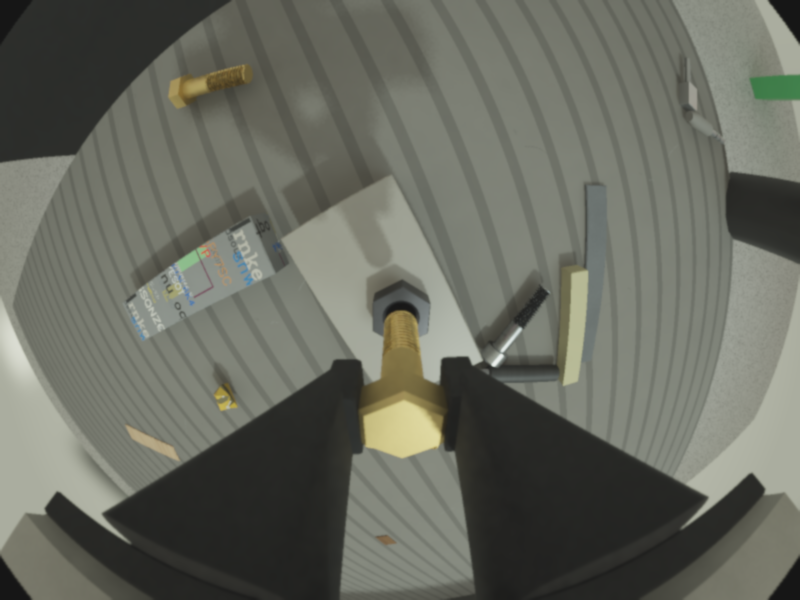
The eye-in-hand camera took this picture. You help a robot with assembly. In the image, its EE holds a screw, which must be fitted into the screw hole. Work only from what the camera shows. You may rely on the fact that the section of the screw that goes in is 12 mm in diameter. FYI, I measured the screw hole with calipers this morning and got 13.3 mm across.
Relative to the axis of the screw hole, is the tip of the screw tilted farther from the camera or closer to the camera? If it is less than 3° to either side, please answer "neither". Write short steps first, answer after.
Tip at [400, 324]
50 mm back along its center line: [403, 428]
If it were straight, that would be at [404, 425]
The difference has a component of 3.7 px farther from the camera
At about 3.16 px/mm, that's 3.7 / 3.16 = 1.2 mm
Its rear end leans asin(1.2 / 50) = 1° that way, so its tip points closer to the camera
Answer: neither

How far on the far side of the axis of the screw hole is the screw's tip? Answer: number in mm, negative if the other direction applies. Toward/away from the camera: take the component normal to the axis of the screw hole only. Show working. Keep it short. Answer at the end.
Tip at [400, 324], screw hole at [401, 318]
Gap along the axis ≈ 16.8 mm
Pushed straight in, it lands at [400, 307]
Its miss has a component of 10.8 px closer to the camera
Scale that way ≈ 2.21 px/mm
Offset = 10.8 / 2.21 = 4.9 mm
Answer: -4.9

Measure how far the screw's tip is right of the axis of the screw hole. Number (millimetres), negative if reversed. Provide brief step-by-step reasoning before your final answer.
Tip at [400, 324], screw hole at [401, 318]
Gap along the axis ≈ 16.8 mm
Pushed straight in, it lands at [400, 307]
Its miss has a component of 0.3 px left
Scale that way ≈ 2.41 px/mm
Offset = 0.3 / 2.41 = 0.1 mm
Answer: -0.1

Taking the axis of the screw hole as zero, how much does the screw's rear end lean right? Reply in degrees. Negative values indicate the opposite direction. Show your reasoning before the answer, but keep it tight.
Tip at [400, 324]
50 mm back along its center line: [403, 428]
If it were straight, that would be at [404, 425]
The difference has a component of 1.1 px left
At about 4.65 px/mm, that's 1.1 / 4.65 = 0.2 mm
Its rear end leans asin(0.2 / 50) = 0° that way
Answer: 0

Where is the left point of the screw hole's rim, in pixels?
[385, 318]

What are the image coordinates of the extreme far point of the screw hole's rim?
[401, 332]

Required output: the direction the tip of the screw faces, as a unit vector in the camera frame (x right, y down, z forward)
[-0.01, -0.38, 0.93]

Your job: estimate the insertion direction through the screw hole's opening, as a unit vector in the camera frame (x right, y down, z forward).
[-0.01, -0.36, 0.93]

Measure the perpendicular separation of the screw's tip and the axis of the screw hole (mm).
4.9
